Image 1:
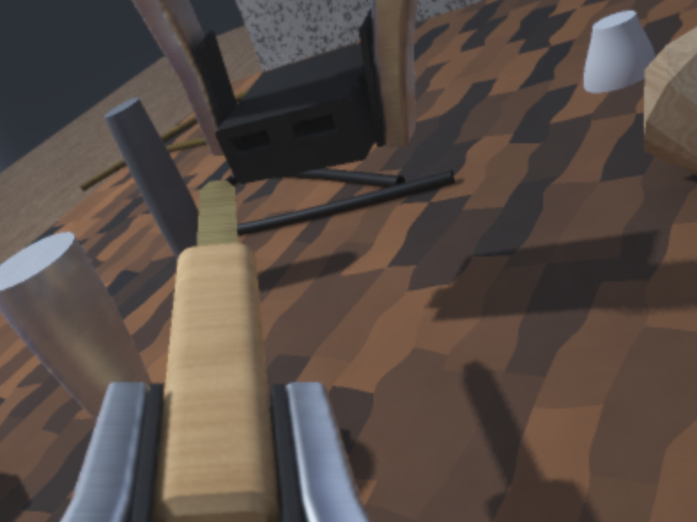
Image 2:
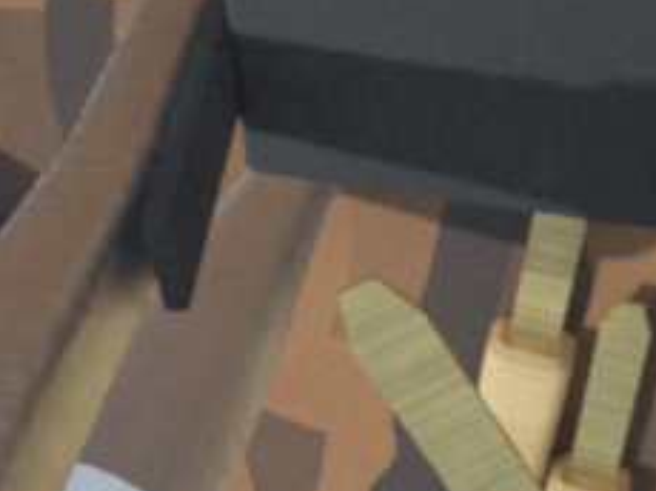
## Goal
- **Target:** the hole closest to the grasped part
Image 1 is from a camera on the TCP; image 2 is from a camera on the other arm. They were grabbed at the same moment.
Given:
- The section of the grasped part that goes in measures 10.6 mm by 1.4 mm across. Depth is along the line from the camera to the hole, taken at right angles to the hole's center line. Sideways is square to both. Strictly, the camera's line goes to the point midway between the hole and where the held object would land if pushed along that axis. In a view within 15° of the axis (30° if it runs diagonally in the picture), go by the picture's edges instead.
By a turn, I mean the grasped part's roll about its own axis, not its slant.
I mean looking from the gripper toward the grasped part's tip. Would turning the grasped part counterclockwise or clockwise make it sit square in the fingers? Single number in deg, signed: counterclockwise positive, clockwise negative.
-6

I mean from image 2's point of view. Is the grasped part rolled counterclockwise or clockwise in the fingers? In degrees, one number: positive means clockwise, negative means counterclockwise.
6

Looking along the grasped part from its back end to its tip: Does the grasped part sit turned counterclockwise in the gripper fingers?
yes
